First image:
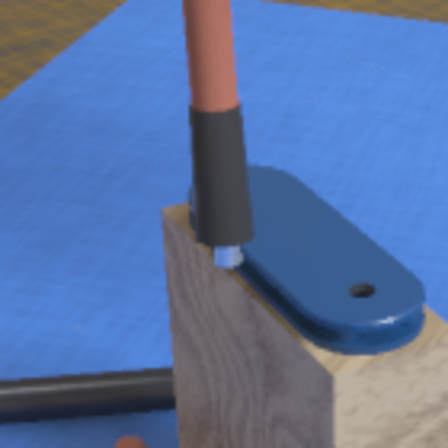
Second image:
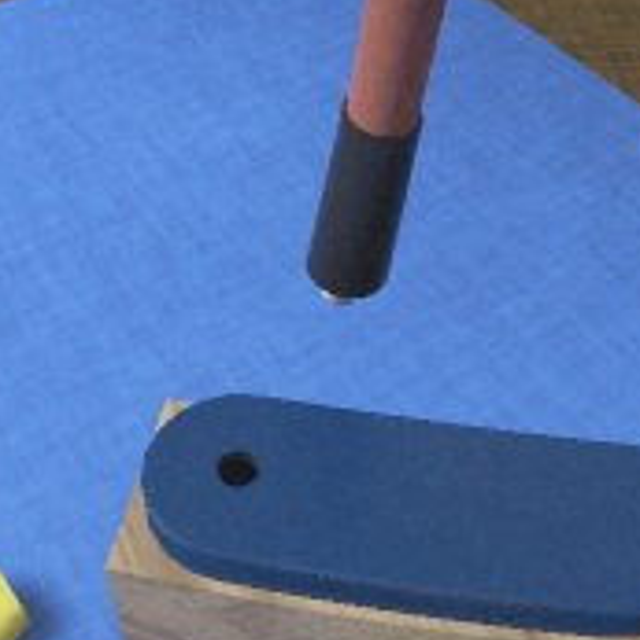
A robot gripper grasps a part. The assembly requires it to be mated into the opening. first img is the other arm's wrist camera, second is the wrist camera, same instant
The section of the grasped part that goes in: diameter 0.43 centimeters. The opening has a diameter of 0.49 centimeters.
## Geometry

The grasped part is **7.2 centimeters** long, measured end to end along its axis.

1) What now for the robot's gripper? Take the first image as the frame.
Swing the part's tail end 7° toward the viewer, pivoting on its tip. Move the part 22 mm to the right and 3 mm away from the viewer. Then slide it straight in.
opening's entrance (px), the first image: (362, 290)
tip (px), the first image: (228, 262)
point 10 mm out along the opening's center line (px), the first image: (361, 241)
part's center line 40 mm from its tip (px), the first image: (208, 31)
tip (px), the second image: (340, 292)
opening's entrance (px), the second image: (238, 468)
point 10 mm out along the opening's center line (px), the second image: (236, 417)
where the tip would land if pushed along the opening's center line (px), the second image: (337, 338)
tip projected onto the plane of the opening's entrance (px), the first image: (230, 304)
